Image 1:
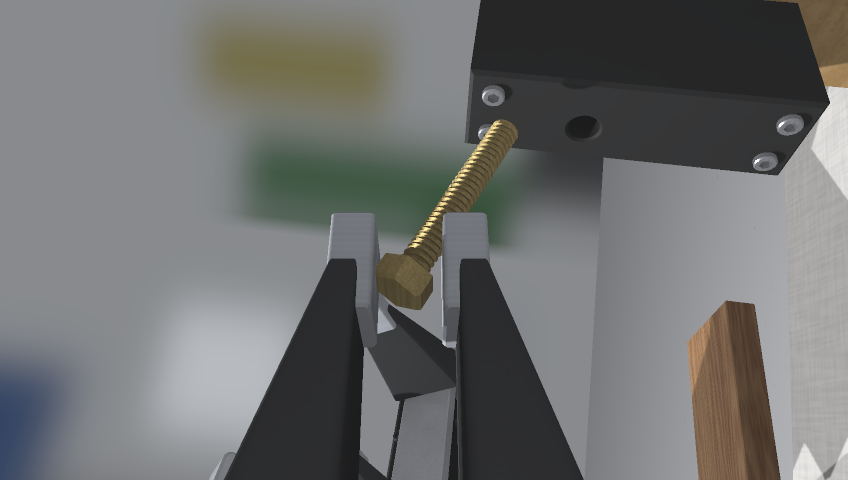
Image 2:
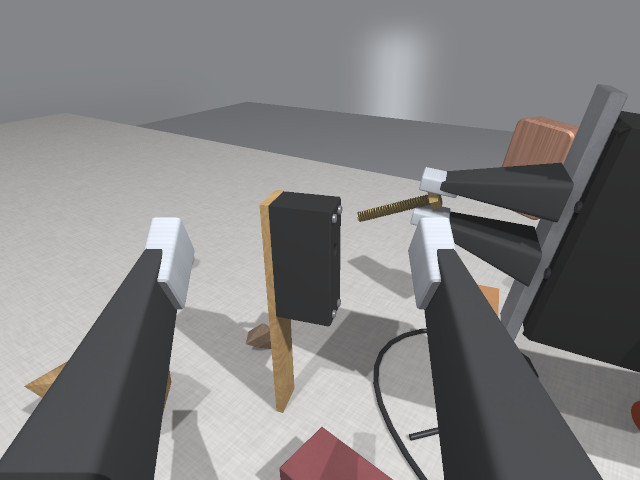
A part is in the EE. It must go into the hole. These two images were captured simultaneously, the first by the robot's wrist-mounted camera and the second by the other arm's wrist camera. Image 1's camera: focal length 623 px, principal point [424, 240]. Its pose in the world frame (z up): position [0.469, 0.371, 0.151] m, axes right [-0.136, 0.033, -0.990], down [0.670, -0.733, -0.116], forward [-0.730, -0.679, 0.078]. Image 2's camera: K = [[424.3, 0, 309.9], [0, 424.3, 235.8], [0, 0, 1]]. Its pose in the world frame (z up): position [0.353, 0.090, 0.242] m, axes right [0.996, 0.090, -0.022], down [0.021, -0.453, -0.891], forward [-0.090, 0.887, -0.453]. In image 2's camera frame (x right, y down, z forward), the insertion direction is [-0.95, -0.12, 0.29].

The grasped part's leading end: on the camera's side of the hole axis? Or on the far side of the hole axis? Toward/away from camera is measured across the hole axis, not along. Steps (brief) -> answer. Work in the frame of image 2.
Image 2: tip at [358, 217], hole at [334, 249]
Image 1: tip at [505, 130], hole at [583, 129]
Let g be the gap along the axis, d the offset away from image 2's camera, and s the offset downward in image 2
s ≈ -19.4 mm
In image 2 it looks 10.4 mm out along the axis: 0.97 g + 0.23 d + 0.01 s = 10.4
In image 1 it looks -0.6 mm out along the axis: 0.71 g - 0.55 d + 0.45 s = -0.6
Solving: g = 11.0 mm, d = -0.5 mm
So: camera's side

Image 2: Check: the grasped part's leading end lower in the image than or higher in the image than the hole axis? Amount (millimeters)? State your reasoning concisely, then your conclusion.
Tip at [358, 217], hole at [334, 249]
Gap along the axis ≈ 11.0 mm
Pushed straight in, it lands at [339, 214]
Its miss has a component of 35.2 px up in the image
Scale that way ≈ 1.81 px/mm
Offset = 35.2 / 1.81 = 19.4 mm
So: higher, 19.4 mm

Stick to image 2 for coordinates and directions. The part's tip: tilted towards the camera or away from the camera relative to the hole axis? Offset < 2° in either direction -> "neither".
away

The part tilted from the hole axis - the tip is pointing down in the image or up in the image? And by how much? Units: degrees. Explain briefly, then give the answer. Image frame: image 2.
Tip at [358, 217]
30 mm back along its center line: [412, 203]
If it were straight, that would be at [415, 223]
The difference has a component of 18.8 px up in the image
At about 1.94 px/mm, that's 18.8 / 1.94 = 9.7 mm
Its tail end leans asin(9.7 / 30) = 19° that way, so its tip points down in the image
So: down, 19°
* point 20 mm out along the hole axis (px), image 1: [583, 198]
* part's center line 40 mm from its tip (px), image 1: [406, 276]
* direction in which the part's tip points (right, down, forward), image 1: [0.49, -0.72, 0.49]
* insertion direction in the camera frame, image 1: [0.14, -0.82, 0.56]
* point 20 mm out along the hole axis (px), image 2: [370, 254]
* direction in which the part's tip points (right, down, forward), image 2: [-0.87, 0.21, 0.44]
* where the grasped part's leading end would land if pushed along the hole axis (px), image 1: [509, 93]
